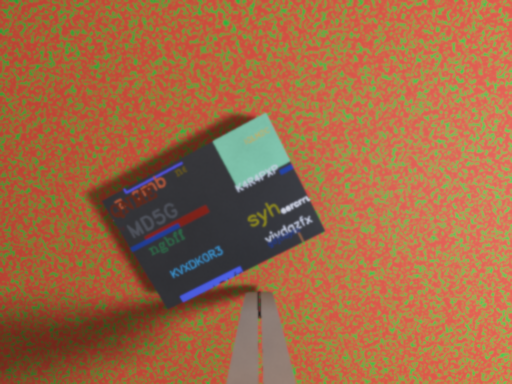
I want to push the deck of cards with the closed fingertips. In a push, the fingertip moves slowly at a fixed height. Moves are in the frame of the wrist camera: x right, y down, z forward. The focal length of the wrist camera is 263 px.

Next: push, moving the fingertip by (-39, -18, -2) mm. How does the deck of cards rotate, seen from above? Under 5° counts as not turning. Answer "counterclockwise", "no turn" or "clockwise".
clockwise
